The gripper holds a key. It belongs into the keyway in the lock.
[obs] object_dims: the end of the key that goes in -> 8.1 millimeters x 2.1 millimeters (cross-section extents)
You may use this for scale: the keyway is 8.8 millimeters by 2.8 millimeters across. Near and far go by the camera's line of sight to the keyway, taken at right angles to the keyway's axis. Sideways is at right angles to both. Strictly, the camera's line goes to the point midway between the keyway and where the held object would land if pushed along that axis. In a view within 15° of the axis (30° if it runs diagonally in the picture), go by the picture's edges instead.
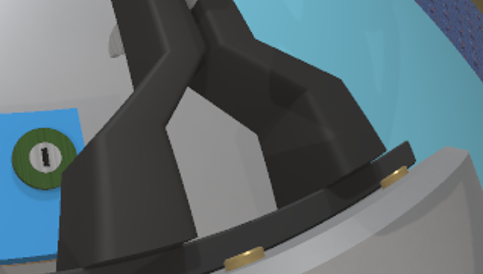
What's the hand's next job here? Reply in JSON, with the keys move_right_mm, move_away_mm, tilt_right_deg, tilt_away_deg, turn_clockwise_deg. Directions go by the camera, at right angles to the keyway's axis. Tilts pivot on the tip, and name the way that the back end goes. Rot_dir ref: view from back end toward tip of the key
{"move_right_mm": 0.1, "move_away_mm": 0.1, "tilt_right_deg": 0, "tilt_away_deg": 0, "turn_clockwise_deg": 0}

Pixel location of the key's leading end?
(112, 54)

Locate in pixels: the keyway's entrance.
(45, 157)

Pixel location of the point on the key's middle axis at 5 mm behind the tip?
(118, 43)

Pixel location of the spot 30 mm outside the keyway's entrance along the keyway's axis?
(64, 130)

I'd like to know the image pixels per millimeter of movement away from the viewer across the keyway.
2.1

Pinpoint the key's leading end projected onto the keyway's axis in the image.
(113, 53)
